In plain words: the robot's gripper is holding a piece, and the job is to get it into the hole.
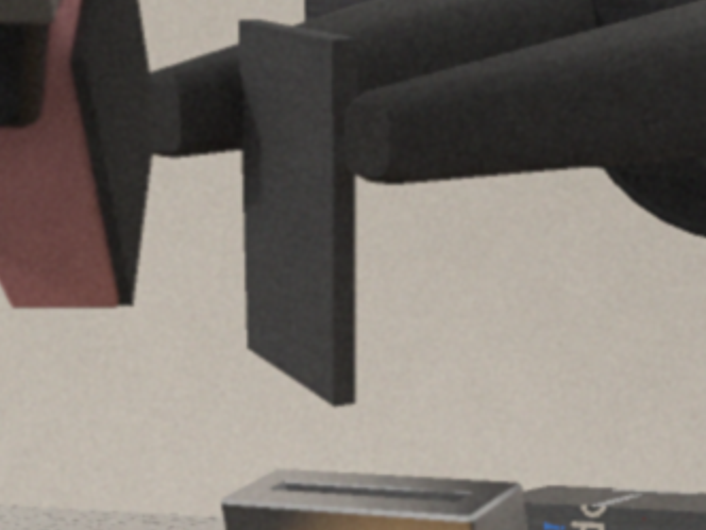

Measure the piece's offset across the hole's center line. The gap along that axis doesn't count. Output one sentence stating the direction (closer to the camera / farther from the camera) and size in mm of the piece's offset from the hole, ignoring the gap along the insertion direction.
The piece is 7.1 mm farther from the camera.
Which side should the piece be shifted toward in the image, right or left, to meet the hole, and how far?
Right, 5.4 mm
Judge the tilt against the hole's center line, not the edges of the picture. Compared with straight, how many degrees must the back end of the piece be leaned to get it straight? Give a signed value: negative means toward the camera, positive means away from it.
+4°
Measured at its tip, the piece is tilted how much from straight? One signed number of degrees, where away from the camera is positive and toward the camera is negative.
+4°
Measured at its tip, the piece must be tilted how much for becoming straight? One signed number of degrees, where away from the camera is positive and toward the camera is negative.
-4°
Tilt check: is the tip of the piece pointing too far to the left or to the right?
left
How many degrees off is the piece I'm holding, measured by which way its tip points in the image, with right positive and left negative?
-8°
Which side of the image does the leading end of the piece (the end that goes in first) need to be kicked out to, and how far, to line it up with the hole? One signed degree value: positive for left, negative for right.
-8°
